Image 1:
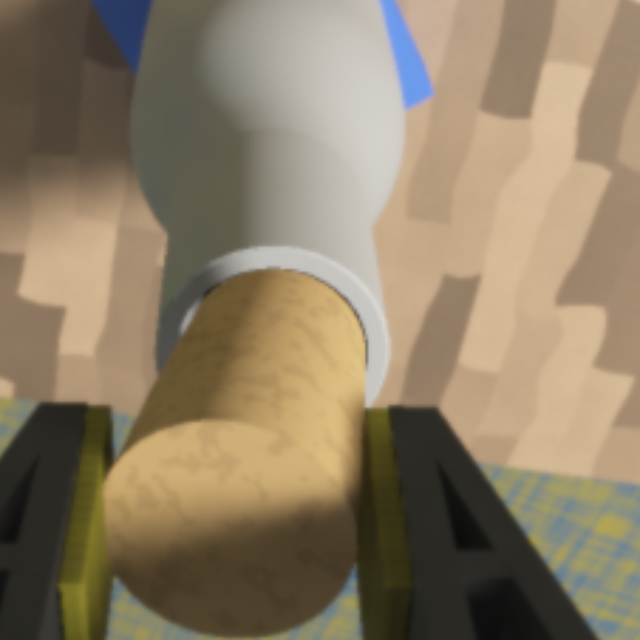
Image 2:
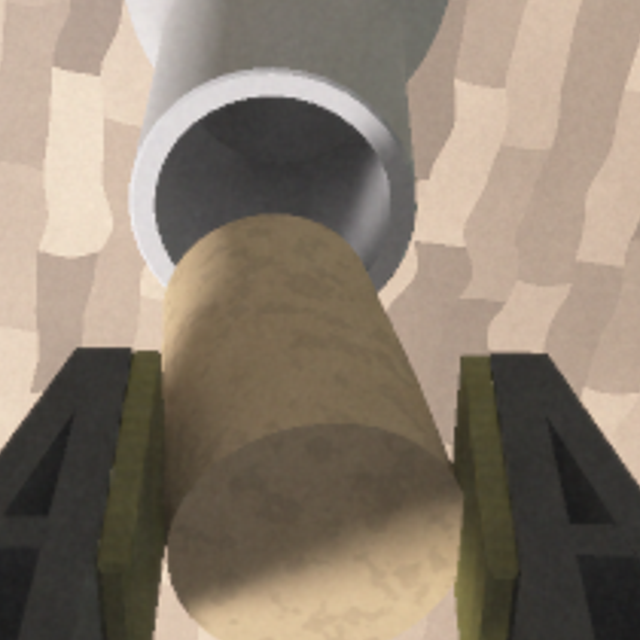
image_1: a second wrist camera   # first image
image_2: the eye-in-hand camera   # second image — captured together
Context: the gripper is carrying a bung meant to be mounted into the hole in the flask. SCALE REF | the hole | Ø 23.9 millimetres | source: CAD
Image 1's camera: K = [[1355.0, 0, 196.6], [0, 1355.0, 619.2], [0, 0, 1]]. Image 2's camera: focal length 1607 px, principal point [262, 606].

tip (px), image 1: [275, 353]
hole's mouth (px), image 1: [271, 357]
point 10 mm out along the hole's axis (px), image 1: [272, 399]
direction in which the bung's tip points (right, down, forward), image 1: [0.17, -0.61, 0.77]
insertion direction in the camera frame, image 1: [0.03, -0.64, 0.76]
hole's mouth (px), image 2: [272, 210]
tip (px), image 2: [267, 309]
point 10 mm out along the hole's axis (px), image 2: [269, 258]
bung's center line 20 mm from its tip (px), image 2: [293, 427]
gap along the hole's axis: 9.5 mm
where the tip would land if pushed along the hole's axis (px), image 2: [270, 263]
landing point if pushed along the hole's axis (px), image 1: [274, 314]
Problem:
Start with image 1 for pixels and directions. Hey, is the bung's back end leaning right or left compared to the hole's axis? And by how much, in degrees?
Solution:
8° left
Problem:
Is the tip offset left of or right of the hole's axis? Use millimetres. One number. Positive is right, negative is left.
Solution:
0.5
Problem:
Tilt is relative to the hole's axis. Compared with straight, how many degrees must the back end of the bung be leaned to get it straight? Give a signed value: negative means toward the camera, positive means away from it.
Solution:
+2°
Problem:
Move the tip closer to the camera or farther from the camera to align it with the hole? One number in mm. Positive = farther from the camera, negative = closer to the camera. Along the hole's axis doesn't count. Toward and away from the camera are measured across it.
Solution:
5.8
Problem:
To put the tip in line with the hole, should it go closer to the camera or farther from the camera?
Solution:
farther
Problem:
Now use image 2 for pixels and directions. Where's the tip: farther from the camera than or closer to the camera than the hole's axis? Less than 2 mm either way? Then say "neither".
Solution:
farther
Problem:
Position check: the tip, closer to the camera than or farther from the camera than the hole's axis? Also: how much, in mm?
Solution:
5.9 mm farther
